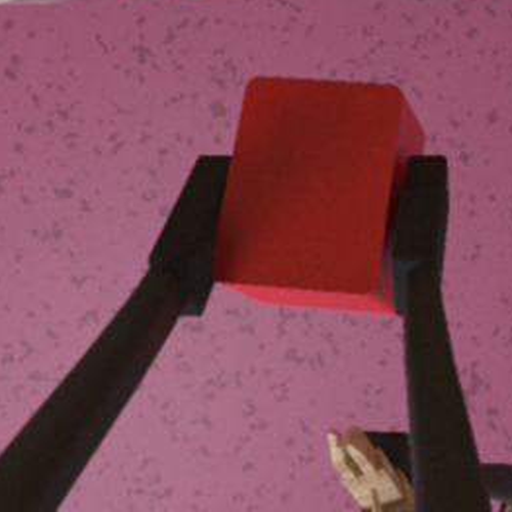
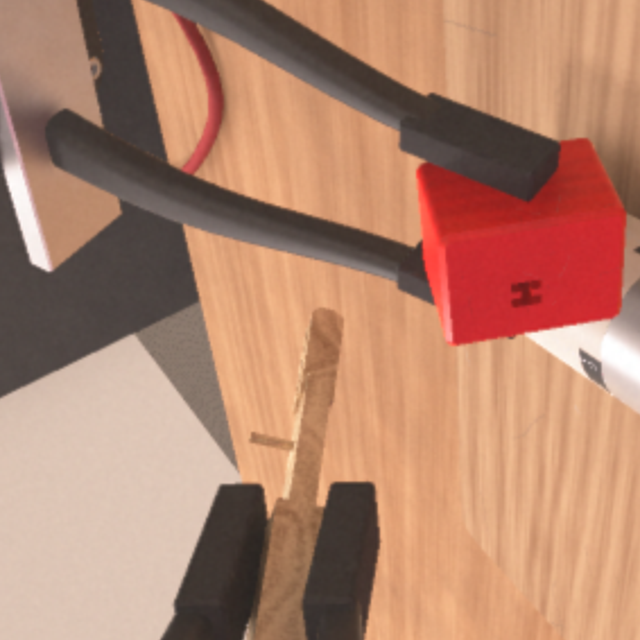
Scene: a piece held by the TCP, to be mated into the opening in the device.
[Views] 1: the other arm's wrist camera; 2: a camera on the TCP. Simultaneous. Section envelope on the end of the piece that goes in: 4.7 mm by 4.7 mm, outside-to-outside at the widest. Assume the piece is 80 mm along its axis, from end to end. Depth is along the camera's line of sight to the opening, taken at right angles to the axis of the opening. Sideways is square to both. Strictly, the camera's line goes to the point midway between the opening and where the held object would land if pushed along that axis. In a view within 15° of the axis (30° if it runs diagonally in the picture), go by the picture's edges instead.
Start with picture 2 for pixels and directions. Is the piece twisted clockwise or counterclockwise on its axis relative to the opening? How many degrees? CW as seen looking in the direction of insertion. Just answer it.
21 degrees clockwise

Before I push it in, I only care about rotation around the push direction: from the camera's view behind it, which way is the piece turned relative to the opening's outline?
Clockwise

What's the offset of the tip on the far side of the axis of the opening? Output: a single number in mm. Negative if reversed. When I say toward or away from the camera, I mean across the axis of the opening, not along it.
-9.8

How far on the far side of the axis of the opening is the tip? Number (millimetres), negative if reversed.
-9.8

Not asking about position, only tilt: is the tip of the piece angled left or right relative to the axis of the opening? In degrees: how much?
13 degrees right

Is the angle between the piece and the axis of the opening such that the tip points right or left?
Right

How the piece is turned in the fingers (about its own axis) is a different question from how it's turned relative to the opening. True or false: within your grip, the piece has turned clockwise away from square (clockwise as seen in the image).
True

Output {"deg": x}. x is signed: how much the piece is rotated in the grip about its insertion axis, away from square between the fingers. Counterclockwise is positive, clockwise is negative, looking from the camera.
{"deg": -21}

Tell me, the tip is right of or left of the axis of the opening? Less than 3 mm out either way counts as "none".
Left

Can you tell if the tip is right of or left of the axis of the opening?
Left
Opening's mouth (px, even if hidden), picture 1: [330, 221]
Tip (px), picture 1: [342, 440]
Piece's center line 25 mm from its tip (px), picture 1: [370, 477]
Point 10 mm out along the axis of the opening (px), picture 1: [345, 234]
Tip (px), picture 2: [326, 313]
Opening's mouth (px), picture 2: [526, 293]
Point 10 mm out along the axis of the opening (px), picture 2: [542, 336]
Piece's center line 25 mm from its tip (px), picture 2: [307, 443]
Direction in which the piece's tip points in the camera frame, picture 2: [0.00, -0.72, 0.69]
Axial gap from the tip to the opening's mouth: 3.5 mm
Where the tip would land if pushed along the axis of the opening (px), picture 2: [324, 298]
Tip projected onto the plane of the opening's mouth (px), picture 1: [336, 439]
